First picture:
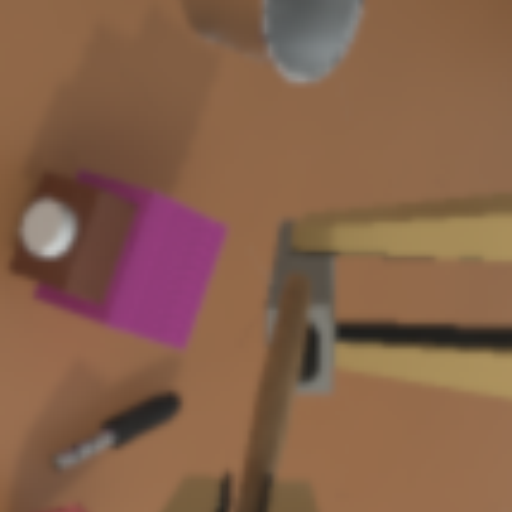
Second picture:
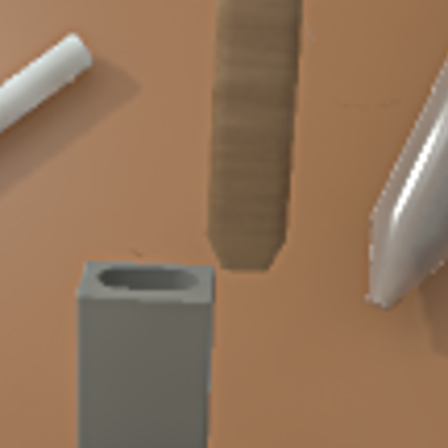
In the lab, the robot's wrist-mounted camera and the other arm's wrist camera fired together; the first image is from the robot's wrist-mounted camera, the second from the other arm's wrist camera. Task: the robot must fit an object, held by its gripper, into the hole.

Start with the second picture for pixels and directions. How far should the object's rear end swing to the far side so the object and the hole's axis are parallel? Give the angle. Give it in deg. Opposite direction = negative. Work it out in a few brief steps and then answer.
If it were straight, the object would be seen about 68° from end-on
It's seen about 70° from end-on
Its rear end leans 70 - 68 = 2° to the far side, so its leading end points to the near side
Final answer: -2
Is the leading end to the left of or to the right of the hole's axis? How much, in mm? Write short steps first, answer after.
Leading end at [244, 268], hole at [148, 278]
Gap along the axis ≈ 2.2 mm
Pushed straight in, it lands at [243, 284]
Its miss has a component of 95.4 px right
Scale that way ≈ 8.12 px/mm
Offset = 95.4 / 8.12 = 11.7 mm
Final answer: right, 11.7 mm
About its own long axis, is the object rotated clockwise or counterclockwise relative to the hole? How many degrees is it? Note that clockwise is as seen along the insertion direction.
clockwise, 5 degrees
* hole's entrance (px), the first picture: [299, 351]
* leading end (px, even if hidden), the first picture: [298, 291]
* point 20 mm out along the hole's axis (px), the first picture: [294, 401]
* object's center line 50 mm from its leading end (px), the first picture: [269, 426]
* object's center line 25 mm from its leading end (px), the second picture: [256, 61]
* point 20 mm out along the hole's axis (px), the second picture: [151, 119]
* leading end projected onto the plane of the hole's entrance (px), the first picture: [299, 286]
